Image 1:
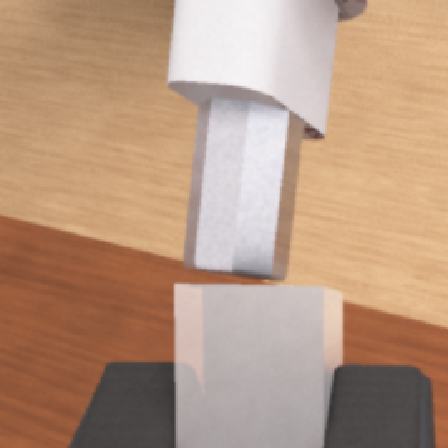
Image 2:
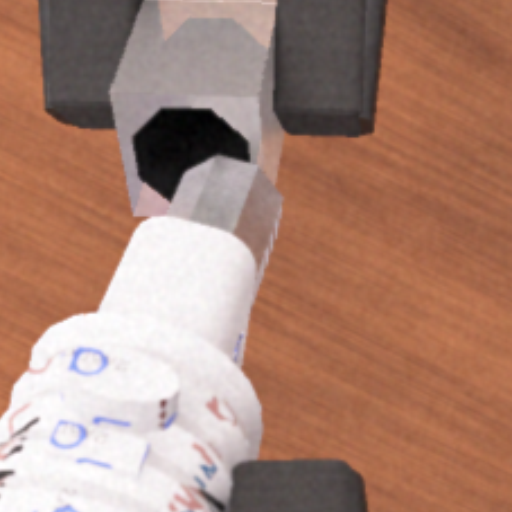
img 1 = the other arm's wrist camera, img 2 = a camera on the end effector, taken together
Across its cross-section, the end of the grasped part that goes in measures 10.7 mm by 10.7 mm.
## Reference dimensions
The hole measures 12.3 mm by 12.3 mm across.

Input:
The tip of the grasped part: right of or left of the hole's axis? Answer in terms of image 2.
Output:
right

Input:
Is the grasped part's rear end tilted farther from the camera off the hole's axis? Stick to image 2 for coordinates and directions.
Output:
yes

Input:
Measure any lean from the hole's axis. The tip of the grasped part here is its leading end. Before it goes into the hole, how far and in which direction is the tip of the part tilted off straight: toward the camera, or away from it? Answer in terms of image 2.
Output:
3° toward the camera

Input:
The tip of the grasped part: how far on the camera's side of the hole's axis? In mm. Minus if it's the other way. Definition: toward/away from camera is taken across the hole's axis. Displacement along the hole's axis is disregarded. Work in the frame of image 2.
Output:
-2.2

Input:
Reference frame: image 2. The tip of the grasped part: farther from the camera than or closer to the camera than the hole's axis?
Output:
farther
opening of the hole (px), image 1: (265, 288)
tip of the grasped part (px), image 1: (235, 274)
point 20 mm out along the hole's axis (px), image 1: (264, 103)
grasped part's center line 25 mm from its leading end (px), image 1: (258, 52)
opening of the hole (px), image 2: (192, 159)
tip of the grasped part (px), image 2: (233, 199)
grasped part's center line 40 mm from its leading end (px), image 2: (123, 479)
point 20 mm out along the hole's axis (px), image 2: (160, 281)
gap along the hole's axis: 1.7 mm
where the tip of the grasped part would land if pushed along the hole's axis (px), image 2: (235, 189)
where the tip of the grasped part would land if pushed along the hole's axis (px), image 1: (235, 289)
